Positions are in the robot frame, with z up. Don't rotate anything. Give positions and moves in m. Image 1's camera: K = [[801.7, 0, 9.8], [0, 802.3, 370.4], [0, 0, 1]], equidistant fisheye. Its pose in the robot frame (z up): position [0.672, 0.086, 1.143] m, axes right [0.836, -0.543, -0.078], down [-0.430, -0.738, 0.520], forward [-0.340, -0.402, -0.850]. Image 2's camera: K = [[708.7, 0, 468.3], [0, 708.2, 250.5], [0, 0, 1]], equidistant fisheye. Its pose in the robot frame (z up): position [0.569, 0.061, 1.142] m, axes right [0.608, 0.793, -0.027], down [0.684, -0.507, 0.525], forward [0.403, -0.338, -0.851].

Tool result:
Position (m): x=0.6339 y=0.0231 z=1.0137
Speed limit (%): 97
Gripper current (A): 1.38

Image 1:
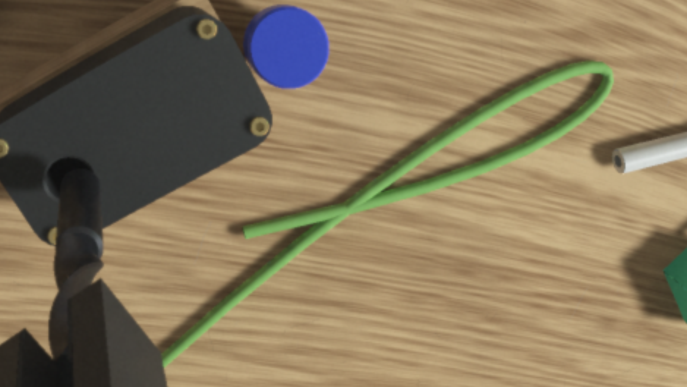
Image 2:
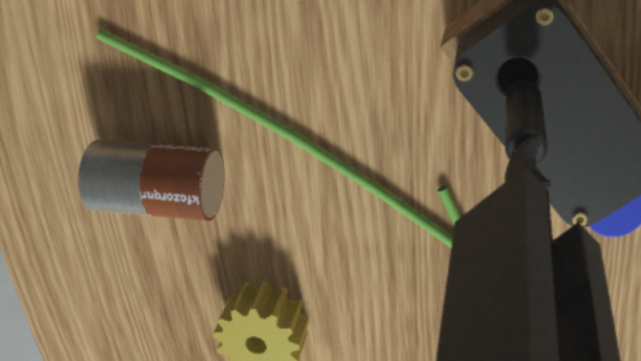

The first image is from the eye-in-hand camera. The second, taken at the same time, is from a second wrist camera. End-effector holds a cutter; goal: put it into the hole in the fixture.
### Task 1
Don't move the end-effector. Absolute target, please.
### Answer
x=0.6339 y=0.0231 z=1.0137
